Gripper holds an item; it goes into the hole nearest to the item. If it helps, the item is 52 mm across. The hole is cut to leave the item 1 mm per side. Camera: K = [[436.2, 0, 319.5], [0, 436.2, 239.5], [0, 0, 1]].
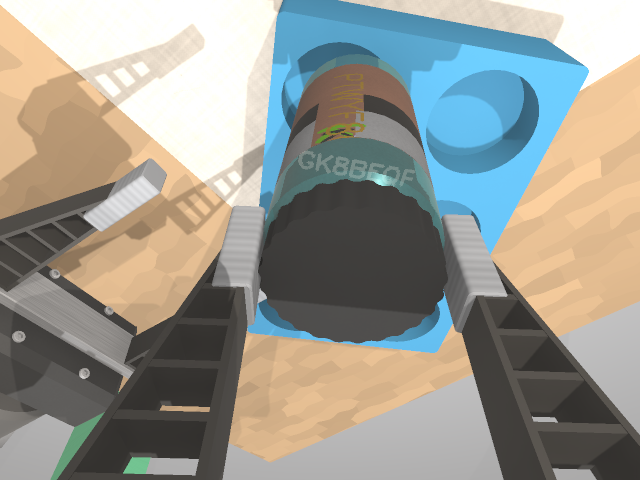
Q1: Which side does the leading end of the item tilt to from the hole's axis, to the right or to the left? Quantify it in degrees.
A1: Right, 4°
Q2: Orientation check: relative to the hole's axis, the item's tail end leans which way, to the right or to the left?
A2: Left
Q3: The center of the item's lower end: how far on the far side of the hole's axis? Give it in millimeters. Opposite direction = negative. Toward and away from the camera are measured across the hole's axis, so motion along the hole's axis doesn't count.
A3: +3.1
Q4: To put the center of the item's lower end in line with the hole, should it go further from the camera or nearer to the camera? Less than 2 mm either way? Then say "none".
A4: Nearer
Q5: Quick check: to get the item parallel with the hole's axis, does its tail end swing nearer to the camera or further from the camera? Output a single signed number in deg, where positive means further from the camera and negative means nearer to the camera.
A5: +1
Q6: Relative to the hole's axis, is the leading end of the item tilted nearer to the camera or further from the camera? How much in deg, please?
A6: Further, 1°
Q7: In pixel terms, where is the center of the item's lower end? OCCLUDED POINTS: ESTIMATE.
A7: (354, 110)
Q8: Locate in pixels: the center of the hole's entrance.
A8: (338, 102)
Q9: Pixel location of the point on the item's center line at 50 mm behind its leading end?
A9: (353, 162)
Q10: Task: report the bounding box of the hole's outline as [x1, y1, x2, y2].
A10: [281, 42, 394, 153]
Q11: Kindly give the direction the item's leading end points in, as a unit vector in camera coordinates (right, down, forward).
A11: [0.07, -0.62, 0.78]
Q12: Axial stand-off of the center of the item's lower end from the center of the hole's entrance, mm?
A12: 4.8 mm
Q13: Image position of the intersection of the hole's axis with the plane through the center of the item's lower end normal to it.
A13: (338, 106)
